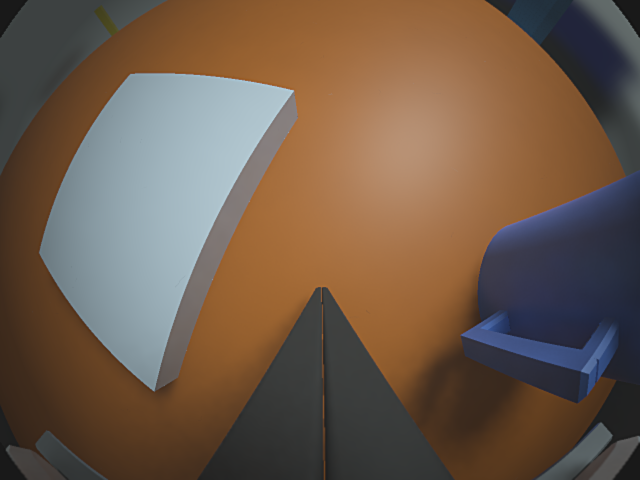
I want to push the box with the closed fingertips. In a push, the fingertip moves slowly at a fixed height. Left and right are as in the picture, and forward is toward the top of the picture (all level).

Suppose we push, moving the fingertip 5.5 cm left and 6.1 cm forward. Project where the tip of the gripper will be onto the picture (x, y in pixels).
(222, 174)

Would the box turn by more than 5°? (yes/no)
yes
